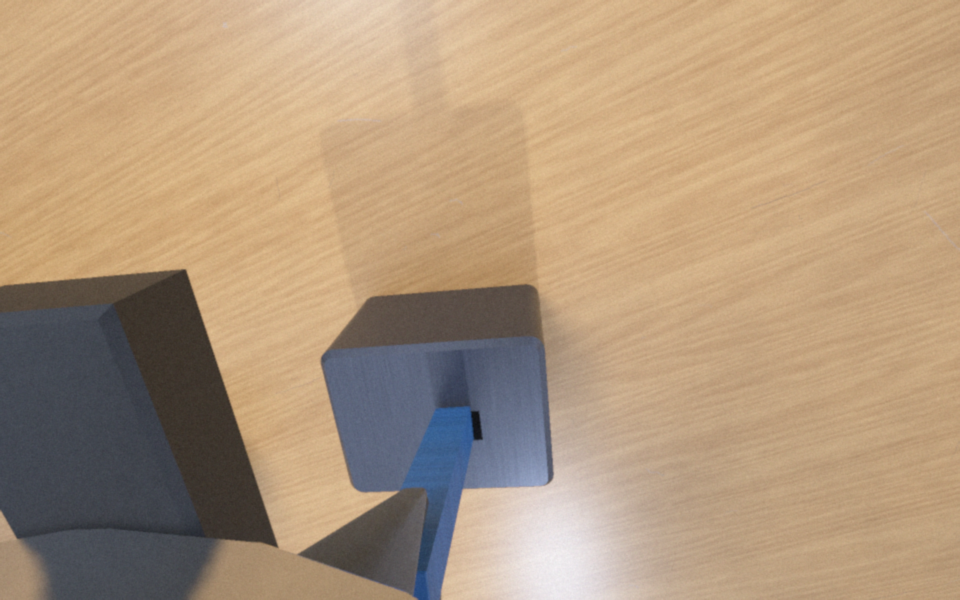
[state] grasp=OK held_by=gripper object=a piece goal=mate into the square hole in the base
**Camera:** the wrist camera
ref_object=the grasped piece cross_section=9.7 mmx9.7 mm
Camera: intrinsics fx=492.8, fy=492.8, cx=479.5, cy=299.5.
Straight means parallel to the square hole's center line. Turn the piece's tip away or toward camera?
toward

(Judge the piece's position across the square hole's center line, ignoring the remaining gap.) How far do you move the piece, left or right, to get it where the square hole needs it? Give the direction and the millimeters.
2.8 mm right

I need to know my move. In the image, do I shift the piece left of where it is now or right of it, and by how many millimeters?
Right of it, 2.8 mm

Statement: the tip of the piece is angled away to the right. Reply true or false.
true

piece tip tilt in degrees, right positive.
2

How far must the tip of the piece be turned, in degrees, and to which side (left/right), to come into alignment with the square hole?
2 degrees, left

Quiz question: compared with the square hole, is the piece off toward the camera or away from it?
Toward it

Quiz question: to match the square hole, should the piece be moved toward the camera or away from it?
Away from it
